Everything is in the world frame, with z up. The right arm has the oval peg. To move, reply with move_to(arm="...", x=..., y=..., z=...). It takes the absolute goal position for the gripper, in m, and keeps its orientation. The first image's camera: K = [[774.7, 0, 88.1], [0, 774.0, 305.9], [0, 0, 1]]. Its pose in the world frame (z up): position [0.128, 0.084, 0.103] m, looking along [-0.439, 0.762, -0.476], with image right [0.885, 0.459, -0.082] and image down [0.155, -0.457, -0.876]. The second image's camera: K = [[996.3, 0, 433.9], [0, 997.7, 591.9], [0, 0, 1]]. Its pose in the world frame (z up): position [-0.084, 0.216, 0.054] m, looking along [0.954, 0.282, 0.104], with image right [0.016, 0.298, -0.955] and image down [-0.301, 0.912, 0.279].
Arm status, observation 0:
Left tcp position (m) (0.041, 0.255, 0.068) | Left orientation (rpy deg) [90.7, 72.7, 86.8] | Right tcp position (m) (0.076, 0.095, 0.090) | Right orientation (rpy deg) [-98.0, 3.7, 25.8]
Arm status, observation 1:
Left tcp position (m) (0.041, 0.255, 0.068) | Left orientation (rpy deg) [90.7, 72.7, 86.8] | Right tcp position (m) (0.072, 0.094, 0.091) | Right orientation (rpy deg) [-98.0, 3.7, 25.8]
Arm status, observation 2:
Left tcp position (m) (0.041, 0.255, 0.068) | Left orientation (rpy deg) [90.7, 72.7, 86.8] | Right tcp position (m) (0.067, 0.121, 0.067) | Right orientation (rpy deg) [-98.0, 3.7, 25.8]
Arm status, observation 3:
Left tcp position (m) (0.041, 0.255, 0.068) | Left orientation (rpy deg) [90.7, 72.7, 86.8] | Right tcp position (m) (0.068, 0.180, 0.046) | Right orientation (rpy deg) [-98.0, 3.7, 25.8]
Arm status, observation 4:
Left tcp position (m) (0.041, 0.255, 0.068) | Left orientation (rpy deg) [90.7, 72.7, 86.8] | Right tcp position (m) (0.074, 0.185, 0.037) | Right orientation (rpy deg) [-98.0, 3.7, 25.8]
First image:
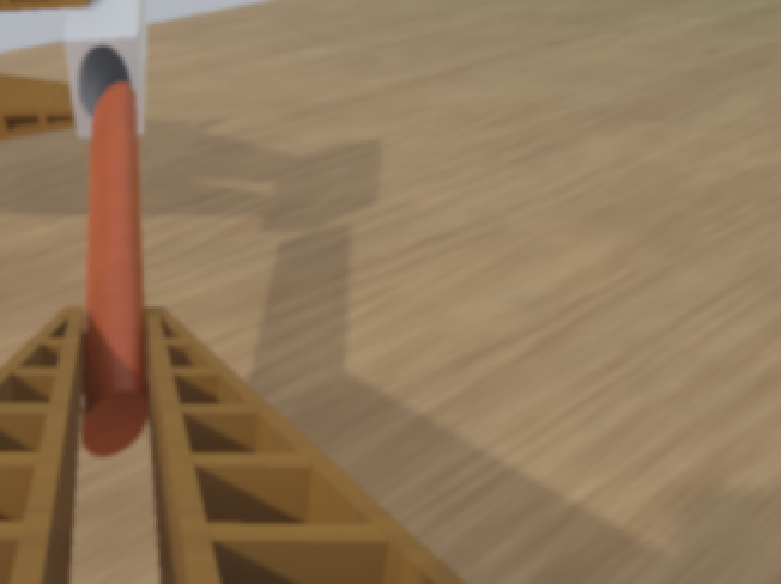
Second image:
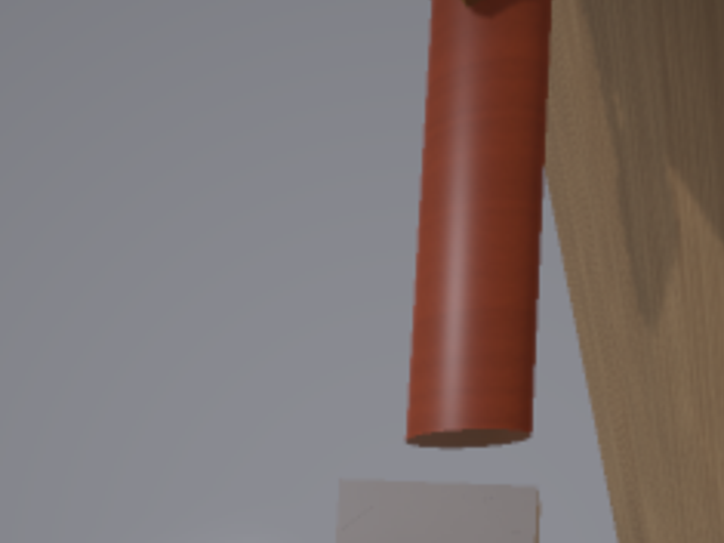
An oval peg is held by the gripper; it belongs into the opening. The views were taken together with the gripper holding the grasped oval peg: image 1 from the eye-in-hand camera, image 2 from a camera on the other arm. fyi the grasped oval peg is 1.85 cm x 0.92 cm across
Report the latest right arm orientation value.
[-98.0, 3.7, 25.8]
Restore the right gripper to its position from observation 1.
move_to(arm="right", x=0.072, y=0.094, z=0.091)
